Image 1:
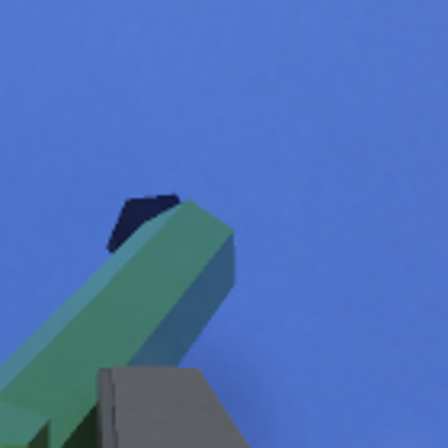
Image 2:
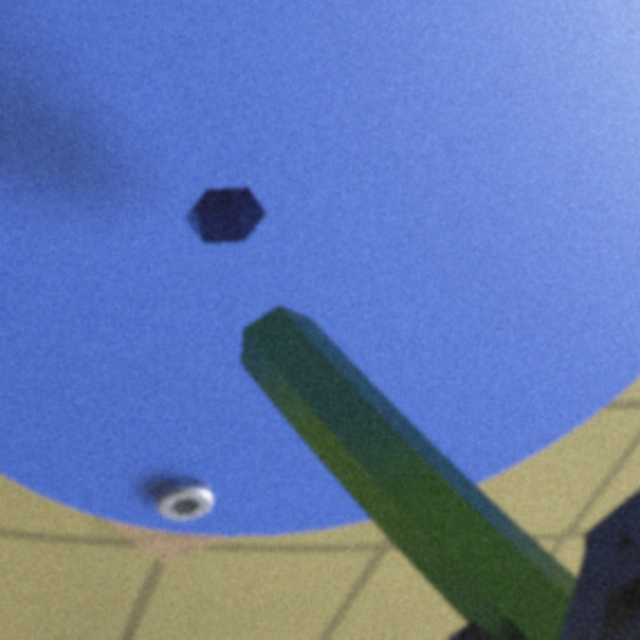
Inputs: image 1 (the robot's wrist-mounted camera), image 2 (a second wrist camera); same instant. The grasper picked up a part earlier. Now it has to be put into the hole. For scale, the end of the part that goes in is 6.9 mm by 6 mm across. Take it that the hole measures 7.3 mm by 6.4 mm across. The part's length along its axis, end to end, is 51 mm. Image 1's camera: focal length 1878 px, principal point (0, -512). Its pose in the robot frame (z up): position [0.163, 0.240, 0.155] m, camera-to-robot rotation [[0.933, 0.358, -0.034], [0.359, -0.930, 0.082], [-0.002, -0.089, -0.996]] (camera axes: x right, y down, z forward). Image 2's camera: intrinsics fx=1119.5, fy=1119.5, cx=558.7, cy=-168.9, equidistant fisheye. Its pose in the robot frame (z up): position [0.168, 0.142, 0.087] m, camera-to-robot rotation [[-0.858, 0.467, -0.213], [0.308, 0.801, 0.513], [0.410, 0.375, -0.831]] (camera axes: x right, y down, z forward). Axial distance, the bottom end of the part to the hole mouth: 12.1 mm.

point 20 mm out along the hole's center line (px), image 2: (278, 389)
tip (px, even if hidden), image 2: (272, 337)
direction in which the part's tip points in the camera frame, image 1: [0.29, 0.16, 0.94]
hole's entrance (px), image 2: (225, 216)
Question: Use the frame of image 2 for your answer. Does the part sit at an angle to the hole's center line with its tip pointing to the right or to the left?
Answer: left
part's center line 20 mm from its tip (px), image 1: (121, 332)
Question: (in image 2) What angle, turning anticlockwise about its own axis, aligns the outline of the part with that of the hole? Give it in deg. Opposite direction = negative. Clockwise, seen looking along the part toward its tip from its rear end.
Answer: -24
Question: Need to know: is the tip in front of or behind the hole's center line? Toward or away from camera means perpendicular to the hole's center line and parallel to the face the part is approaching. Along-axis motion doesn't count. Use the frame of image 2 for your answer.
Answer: behind
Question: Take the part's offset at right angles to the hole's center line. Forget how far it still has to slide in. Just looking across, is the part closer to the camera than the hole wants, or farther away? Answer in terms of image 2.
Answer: farther away
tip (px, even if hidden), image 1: (190, 252)
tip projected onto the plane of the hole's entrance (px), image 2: (242, 239)
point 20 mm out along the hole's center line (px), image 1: (182, 342)
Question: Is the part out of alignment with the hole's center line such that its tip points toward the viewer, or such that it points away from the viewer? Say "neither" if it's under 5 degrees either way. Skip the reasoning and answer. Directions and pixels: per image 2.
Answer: away
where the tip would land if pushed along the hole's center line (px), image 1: (174, 199)
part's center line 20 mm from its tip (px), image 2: (409, 488)
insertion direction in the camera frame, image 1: [0.00, 0.09, 1.00]
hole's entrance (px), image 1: (156, 241)
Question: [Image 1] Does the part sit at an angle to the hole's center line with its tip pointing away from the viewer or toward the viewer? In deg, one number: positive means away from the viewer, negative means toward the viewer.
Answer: 9
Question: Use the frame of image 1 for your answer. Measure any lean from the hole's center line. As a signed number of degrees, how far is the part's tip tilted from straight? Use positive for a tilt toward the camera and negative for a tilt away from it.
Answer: -9°
